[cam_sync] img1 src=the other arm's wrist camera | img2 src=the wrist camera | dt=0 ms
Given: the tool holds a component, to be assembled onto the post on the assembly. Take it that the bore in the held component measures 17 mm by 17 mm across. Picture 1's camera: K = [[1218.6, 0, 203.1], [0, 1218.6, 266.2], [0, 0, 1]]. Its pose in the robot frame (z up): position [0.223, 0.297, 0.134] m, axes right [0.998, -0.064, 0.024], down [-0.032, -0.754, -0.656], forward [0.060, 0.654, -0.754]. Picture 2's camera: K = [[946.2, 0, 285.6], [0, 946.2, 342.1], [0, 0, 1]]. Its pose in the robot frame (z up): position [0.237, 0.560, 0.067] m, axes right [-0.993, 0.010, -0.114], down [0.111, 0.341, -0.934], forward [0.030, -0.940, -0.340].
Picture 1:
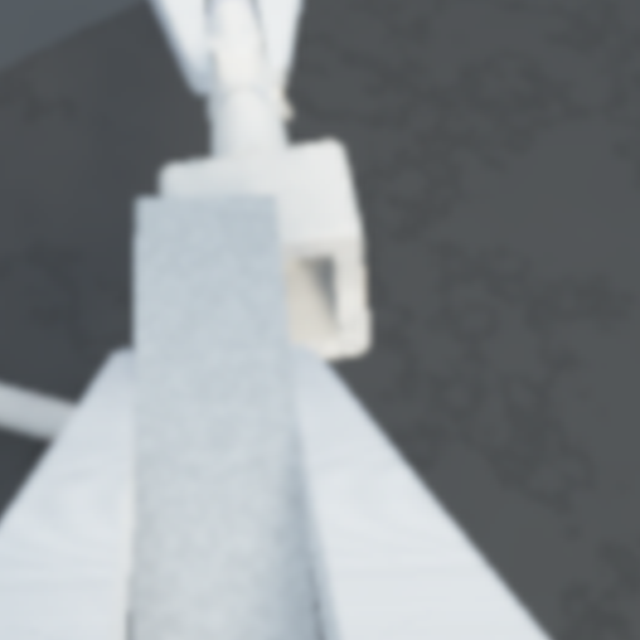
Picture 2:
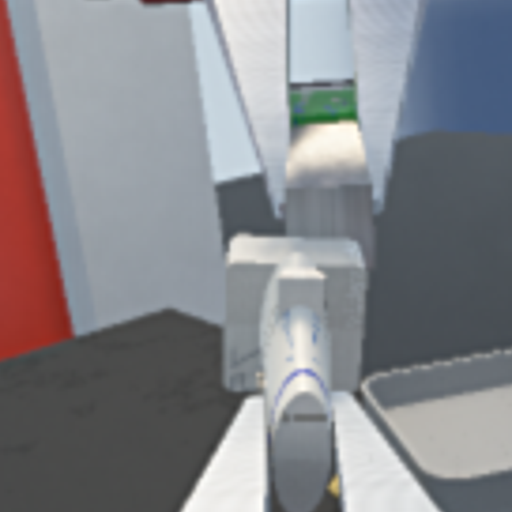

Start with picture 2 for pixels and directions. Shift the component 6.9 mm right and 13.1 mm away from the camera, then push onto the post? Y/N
No. That move goes the wrong way. Swing the component's tail end 2° left, pivoting on its leading end. Roll it 6° counterclockwise, as seen from its tail end. Shift the component 6.9 mm right and 13.1 mm towards the camera. Then push it straight on.
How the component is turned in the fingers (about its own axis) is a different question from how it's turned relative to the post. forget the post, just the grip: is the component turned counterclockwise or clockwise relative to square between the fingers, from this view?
clockwise
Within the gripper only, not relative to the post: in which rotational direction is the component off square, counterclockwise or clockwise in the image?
Clockwise
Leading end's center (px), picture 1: (271, 308)
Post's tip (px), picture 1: (208, 243)
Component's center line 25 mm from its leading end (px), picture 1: (253, 173)
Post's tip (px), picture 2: (329, 228)
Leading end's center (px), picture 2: (292, 298)
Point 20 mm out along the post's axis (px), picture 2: (332, 262)
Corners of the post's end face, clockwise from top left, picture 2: (283, 188), (372, 183), (374, 268), (289, 272)
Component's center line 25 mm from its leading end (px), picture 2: (295, 350)
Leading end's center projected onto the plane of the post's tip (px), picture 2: (292, 297)
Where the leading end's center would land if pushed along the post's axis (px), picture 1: (272, 311)
